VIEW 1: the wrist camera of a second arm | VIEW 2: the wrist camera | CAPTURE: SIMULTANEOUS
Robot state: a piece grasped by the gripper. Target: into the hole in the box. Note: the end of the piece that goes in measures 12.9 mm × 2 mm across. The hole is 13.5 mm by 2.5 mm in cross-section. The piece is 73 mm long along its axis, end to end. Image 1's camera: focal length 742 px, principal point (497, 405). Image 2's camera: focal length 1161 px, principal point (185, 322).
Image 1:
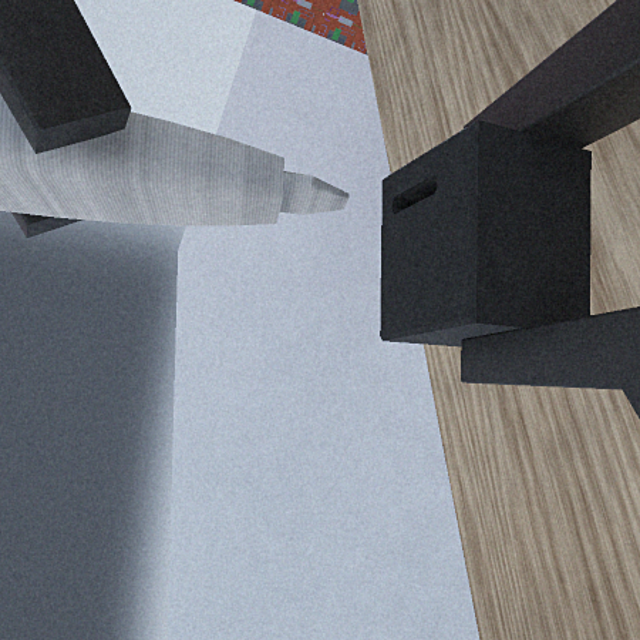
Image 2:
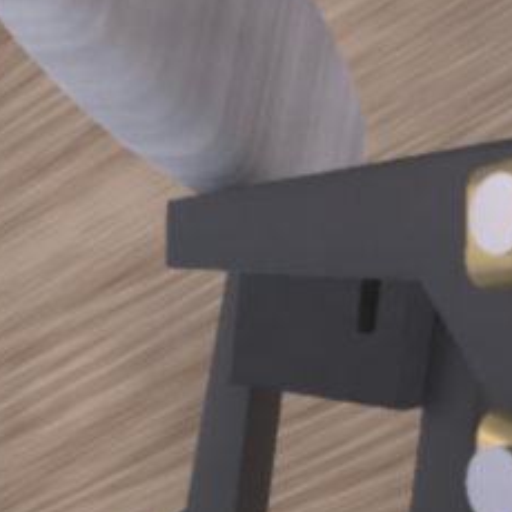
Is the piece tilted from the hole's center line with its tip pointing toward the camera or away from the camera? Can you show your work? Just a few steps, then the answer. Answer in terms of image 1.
If it were straight, the piece would be seen about 69° from end-on
It's seen about 83° from end-on
Its tail end leans 83 - 69 = 14° away from the camera, so its tip points toward the camera
So: toward
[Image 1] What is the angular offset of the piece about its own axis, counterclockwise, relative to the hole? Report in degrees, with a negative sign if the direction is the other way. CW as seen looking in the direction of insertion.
2
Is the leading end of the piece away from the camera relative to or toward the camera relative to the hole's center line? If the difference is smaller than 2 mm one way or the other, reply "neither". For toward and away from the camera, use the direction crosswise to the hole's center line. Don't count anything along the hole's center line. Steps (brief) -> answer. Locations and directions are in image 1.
Image 1: tip at (346, 201), hole at (413, 195)
Image 2: tip at (362, 198), hole at (371, 280)
Let g be the gap along the axis, d the offset away from image 1's camera, and s the offset downward in image 1
s ≈ 2.5 mm
In image 1 it looks 9.3 mm out along the axis: 0.9 g + 0.44 d - 0.01 s = 9.3
In image 2 it looks -9.5 mm across the axis (down is positive): -0.95 d - 0.31 s = -9.5
Solving: g = 5.9 mm, d = 9.2 mm
So: away
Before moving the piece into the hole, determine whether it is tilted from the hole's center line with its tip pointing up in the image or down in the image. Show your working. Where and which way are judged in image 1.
Tip at (346, 201)
30 mm back along its center line: (111, 168)
If it were straight, that would be at (110, 158)
The difference has a component of 10.8 px down in the image
At about 8.31 px/mm, that's 10.8 / 8.31 = 1.3 mm
Its tail end leans asin(1.3 / 30) = 2° that way, so its tip points up in the image
So: up
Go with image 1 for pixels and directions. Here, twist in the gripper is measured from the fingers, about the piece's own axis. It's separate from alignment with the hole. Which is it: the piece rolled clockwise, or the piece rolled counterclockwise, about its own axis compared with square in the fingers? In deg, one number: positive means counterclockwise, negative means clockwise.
-4
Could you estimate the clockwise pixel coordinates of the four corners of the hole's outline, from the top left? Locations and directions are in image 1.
(392, 197), (437, 172), (437, 192), (392, 215)
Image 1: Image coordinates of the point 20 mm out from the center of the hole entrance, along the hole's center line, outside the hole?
(266, 166)
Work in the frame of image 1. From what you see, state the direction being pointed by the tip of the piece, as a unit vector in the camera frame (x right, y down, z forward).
[0.94, 0.05, 0.34]
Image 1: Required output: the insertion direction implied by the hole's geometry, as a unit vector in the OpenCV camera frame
[0.83, 0.02, 0.56]
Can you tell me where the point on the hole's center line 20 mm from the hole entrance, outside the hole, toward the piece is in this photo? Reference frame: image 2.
(296, 273)
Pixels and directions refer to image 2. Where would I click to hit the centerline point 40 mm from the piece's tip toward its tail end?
(207, 47)
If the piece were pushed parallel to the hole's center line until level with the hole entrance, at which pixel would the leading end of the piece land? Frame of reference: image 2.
(382, 202)
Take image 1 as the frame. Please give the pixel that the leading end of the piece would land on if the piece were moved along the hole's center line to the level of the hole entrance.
(383, 208)
